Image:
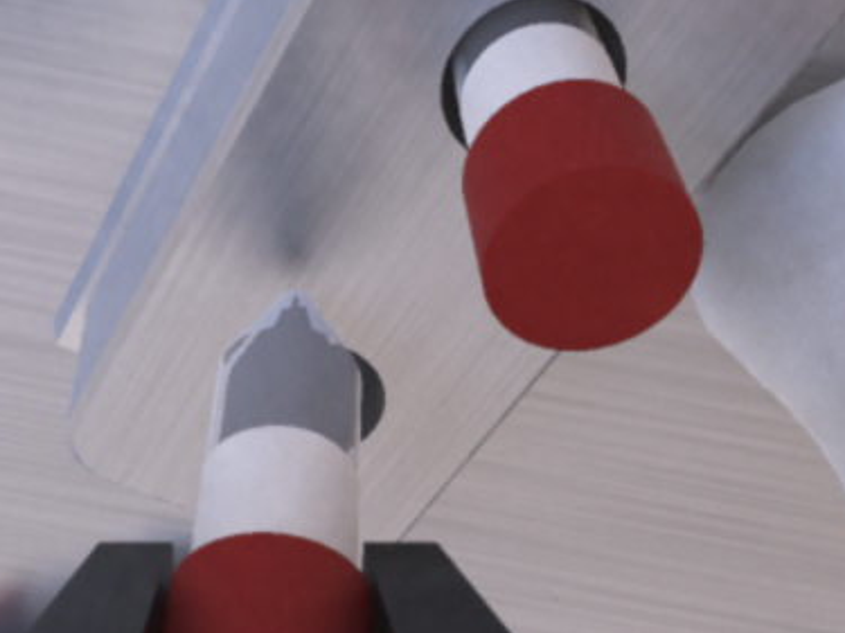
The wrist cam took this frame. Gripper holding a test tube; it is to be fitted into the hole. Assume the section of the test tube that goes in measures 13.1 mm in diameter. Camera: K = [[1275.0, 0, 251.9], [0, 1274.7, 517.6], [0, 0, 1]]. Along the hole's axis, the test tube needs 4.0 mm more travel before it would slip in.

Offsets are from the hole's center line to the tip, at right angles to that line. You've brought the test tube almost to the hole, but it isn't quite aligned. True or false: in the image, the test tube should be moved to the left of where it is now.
False
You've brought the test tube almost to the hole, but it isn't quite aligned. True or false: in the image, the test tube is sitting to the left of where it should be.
True
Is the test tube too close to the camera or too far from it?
Too close
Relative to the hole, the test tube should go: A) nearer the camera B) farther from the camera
B
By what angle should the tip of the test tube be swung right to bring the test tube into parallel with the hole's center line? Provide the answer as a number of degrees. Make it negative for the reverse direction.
-4
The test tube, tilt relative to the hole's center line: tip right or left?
right
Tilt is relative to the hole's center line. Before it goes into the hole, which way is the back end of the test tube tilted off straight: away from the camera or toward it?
The back end is tilted 2° away from the camera.
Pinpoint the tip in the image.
(295, 303)
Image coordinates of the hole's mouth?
(310, 402)
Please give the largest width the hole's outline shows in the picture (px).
150
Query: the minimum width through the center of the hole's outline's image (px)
116
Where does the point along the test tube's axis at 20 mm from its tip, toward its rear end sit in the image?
(283, 445)
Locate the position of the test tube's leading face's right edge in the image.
(312, 303)
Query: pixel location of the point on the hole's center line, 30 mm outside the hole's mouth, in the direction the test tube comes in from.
(318, 611)
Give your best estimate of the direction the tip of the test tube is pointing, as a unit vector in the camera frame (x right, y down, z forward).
[0.08, -0.73, 0.68]
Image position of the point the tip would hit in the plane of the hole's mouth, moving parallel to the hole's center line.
(295, 279)
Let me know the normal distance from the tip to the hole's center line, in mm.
16
